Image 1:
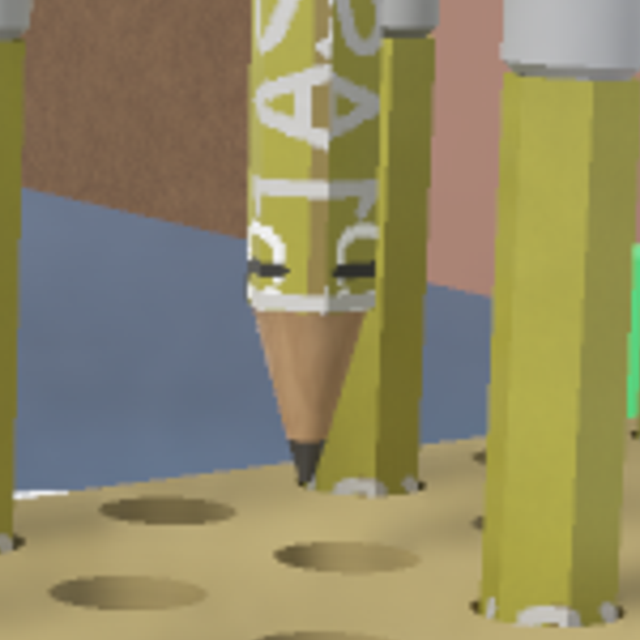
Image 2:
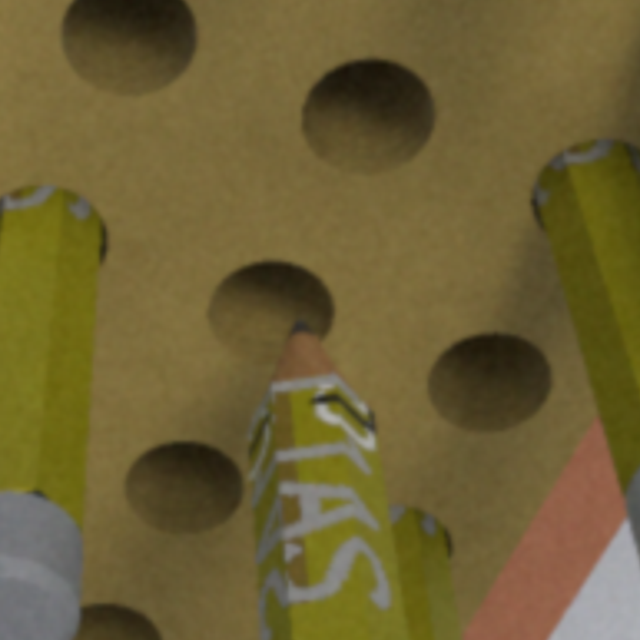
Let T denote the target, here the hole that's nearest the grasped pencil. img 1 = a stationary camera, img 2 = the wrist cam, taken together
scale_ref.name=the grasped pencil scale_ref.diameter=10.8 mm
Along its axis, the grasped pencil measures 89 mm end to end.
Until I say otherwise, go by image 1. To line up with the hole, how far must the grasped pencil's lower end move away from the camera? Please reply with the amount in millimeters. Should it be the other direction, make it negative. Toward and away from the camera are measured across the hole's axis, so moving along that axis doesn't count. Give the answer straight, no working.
2.0
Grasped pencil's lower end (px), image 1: (306,481)
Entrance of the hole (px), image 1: (346,557)
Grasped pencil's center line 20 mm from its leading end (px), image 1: (311,235)
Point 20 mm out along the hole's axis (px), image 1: (356,314)
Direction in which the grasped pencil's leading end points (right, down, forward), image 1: [-0.03, 0.99, 0.14]
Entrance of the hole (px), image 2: (271,313)
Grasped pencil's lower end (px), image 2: (299,324)
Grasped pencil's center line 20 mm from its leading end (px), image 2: (315,464)
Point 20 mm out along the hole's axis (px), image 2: (280,447)
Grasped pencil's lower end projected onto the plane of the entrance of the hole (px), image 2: (296,283)
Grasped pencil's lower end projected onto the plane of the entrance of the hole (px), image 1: (303,561)
